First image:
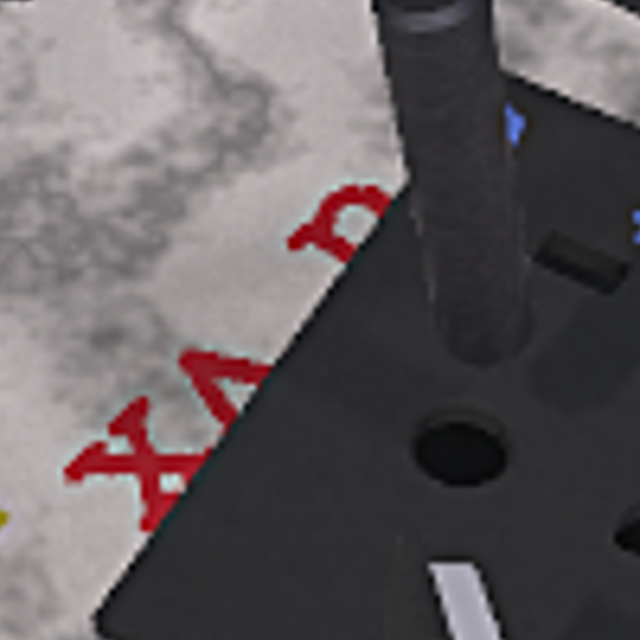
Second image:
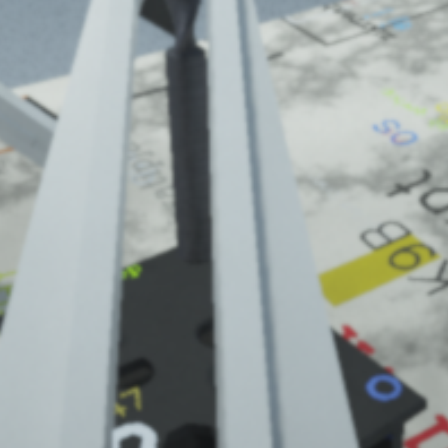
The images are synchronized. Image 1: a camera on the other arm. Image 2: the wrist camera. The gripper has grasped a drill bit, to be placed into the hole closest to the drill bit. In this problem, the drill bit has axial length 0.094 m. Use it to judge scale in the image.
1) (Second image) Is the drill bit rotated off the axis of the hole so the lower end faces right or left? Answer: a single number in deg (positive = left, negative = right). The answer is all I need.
3

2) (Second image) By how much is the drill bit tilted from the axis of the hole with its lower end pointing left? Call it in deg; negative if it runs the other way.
3

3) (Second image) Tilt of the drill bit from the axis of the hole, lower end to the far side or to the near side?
near side

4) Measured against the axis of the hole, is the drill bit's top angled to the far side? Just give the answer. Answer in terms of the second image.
yes

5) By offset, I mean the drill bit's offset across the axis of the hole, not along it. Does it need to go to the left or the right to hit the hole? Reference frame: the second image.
right

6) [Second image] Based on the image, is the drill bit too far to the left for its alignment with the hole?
Yes

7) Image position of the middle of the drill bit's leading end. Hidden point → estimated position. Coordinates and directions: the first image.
(486, 331)

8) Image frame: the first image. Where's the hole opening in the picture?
(462, 442)

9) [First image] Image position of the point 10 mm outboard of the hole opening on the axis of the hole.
(472, 376)

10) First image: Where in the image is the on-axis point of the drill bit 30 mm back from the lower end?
(447, 94)

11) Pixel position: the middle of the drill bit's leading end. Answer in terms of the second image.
(197, 256)

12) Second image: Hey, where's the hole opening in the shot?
(217, 332)

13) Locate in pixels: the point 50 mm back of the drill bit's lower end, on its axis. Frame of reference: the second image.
(183, 5)

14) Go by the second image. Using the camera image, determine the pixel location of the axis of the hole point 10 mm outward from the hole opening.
(213, 296)

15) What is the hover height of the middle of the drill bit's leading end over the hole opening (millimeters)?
19.8 mm

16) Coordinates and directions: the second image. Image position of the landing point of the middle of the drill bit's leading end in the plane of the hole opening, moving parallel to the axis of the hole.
(206, 329)

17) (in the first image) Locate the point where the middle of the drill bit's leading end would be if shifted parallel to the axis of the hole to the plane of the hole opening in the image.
(464, 466)

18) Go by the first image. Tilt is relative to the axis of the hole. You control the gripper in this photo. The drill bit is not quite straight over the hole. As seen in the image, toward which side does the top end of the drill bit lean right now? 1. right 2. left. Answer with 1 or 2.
2

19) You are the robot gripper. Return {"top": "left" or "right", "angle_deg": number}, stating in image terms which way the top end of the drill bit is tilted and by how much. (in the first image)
{"top": "left", "angle_deg": 10}
